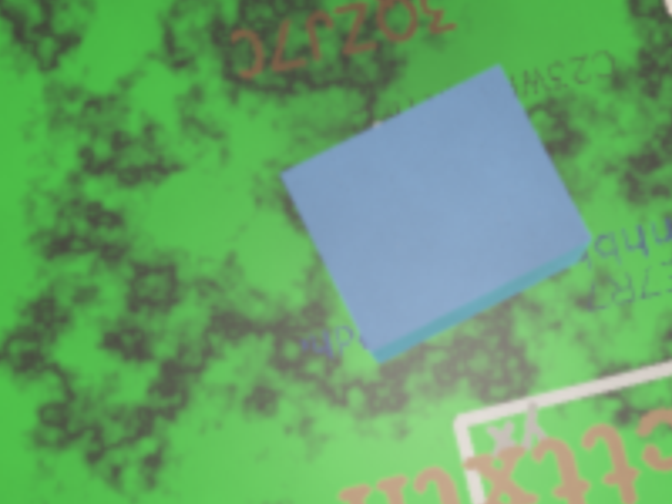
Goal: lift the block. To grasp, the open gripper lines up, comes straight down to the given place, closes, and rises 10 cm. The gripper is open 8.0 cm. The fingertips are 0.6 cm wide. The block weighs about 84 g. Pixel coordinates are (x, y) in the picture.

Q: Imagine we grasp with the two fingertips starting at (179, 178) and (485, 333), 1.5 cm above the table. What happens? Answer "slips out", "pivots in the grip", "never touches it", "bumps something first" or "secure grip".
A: slips out
